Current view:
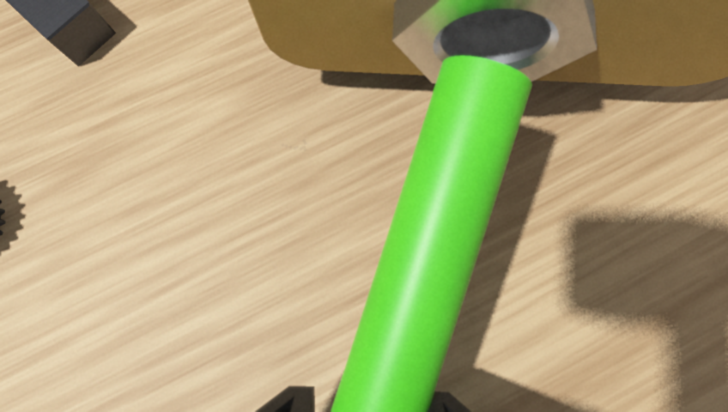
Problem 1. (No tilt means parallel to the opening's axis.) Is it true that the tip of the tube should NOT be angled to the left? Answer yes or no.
no
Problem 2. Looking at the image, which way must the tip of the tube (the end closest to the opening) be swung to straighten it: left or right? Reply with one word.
left
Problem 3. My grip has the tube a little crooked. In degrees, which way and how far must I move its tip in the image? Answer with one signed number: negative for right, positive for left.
17°
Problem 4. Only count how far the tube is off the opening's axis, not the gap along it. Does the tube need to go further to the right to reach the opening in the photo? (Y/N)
Y
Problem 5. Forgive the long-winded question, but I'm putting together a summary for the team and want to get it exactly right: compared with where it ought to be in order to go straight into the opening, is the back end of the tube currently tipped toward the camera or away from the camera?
Away
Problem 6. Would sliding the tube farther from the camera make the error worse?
Yes
